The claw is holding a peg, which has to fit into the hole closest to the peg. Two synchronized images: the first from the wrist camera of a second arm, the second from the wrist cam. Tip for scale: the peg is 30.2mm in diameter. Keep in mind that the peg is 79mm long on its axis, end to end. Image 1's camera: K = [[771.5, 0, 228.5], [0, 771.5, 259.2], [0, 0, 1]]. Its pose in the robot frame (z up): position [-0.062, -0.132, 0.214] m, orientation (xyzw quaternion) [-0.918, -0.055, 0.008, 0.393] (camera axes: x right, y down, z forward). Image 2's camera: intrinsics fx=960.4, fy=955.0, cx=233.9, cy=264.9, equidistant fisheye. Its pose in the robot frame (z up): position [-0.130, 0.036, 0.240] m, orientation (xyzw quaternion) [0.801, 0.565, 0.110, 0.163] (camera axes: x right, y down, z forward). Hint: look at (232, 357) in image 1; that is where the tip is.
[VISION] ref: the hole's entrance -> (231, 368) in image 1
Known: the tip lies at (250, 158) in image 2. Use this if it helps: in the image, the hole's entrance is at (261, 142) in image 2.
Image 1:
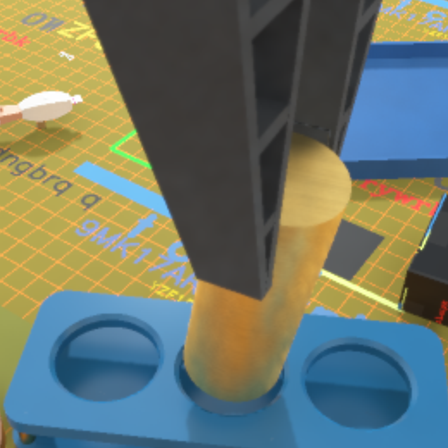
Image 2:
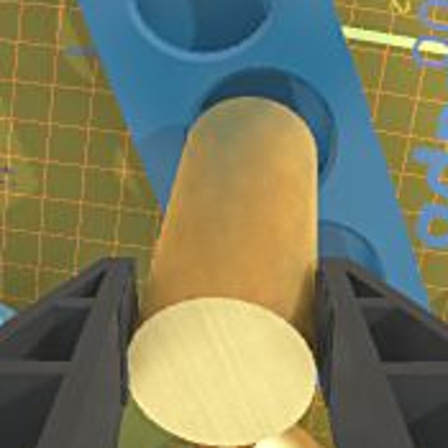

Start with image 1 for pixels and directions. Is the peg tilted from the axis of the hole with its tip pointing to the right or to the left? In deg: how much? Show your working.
Tip at (232, 357)
50 mm back along its center line: (262, 255)
If it were straight, that would be at (239, 235)
The difference has a component of 24.6 px to the right
At about 3.89 px/mm, that's 24.6 / 3.89 = 6.3 mm
Its back end leans asin(6.3 / 50) = 7° that way, so its tip points to the left
=> left, 7°
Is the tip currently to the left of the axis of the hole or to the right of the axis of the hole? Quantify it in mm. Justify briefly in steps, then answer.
Tip at (232, 357), hole at (231, 368)
Gap along the axis ≈ 9.0 mm
Pushed straight in, it lands at (231, 375)
Its miss has a component of 0.5 px to the right
Scale that way ≈ 3.18 px/mm
Offset = 0.5 / 3.18 = 0.2 mm
=> right, 0.2 mm
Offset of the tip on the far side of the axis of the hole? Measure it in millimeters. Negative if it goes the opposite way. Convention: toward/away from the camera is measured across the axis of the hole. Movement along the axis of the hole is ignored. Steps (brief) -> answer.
Image 1: tip at (232, 357), hole at (231, 368)
Image 2: tip at (250, 158), hole at (261, 142)
Let g be the gap along the axis, d the offset away from image 1's camera, and s the offset to the right in image 1
s ≈ 0.1 mm
In image 1 it looks 3.3 mm out along the axis: 0.62 g + 0.79 d = 3.3
In image 2 it looks -2.7 mm across the axis (right is positive): 0.95 d + 0.33 s = -2.7
Solving: g = 9.0 mm, d = -2.9 mm
=> -2.9
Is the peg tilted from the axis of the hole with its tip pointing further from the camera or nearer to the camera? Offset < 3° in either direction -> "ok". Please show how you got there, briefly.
If it were straight, the peg would be seen about 39° from end-on
It's seen about 32° from end-on
Its back end leans 39 - 32 = 7° nearer to the camera, so its tip points further from the camera
=> further
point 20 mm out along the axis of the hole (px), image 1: (233, 326)
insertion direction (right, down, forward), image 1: [-0.03, 0.72, 0.69]
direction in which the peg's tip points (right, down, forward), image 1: [-0.15, 0.62, 0.77]
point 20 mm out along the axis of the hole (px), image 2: (262, 166)
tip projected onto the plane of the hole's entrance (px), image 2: (250, 147)
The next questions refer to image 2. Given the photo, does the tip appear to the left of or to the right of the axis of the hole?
left
